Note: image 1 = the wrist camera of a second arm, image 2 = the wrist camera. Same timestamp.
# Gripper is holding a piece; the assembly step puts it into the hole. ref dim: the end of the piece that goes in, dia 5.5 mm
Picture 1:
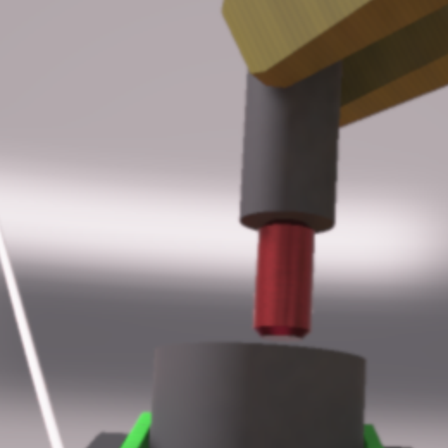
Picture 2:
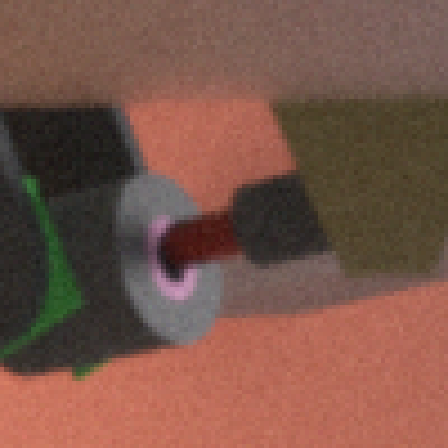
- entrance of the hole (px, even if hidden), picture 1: [260, 356]
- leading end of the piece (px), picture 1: [281, 338]
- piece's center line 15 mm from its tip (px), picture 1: [289, 183]
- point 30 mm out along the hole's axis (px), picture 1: [276, 53]
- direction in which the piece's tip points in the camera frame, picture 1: [-0.05, 0.99, -0.13]
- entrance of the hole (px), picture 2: [171, 259]
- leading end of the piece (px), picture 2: [172, 247]
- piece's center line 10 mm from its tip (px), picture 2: [246, 228]
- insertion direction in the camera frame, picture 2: [-0.89, 0.11, 0.45]
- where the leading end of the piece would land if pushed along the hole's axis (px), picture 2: [160, 250]
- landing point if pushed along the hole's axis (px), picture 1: [280, 356]

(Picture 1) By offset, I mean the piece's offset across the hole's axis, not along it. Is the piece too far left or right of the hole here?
right

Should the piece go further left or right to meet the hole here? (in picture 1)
left

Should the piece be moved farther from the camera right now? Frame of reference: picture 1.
Yes

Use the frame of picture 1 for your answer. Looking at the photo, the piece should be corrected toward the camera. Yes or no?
No

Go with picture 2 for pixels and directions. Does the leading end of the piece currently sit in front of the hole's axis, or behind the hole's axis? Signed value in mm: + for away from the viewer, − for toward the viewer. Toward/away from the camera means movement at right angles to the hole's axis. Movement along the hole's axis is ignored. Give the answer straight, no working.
-1.6
